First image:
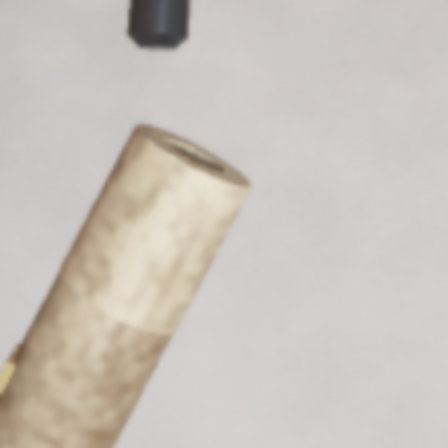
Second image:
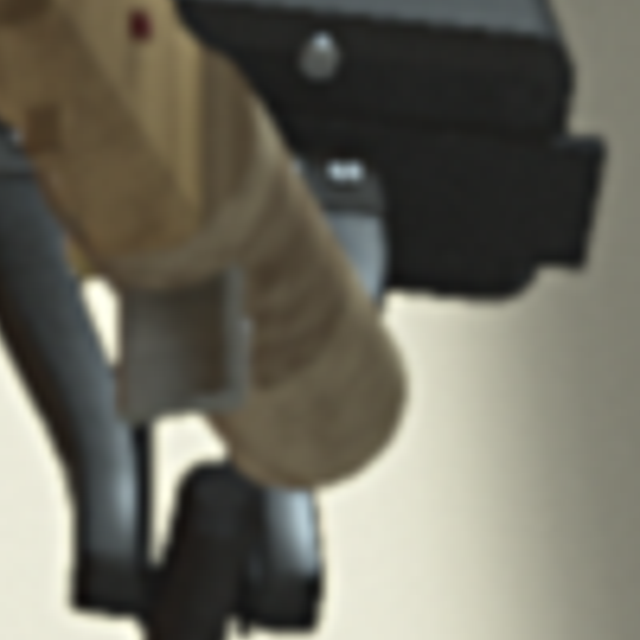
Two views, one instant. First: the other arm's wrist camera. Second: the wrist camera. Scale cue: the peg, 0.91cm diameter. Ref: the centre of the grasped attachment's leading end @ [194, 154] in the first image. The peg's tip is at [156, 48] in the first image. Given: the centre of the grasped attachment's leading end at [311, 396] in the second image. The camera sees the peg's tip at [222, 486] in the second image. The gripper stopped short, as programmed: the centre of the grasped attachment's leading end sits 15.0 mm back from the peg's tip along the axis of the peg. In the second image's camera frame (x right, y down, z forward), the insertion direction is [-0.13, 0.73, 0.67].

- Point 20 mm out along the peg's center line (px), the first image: [146, 187]
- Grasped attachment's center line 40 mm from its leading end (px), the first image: [62, 404]
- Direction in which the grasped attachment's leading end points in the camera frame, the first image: [0.47, -0.88, 0.03]
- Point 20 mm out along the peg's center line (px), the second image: [251, 364]
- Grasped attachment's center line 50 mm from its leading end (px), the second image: [149, 149]
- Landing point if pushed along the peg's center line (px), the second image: [287, 486]
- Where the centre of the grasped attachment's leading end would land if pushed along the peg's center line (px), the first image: [200, 50]
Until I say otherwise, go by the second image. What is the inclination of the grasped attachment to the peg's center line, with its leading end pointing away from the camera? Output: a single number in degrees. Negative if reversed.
17.3
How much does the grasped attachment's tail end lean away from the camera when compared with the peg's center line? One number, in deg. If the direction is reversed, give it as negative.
-17.3
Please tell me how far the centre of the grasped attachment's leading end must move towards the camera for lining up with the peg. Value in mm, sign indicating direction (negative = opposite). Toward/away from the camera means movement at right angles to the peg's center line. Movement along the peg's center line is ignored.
2.0
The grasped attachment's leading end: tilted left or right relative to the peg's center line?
Right
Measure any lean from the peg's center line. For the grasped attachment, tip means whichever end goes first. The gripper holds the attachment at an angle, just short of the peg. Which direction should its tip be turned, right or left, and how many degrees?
Left, 20.8 degrees
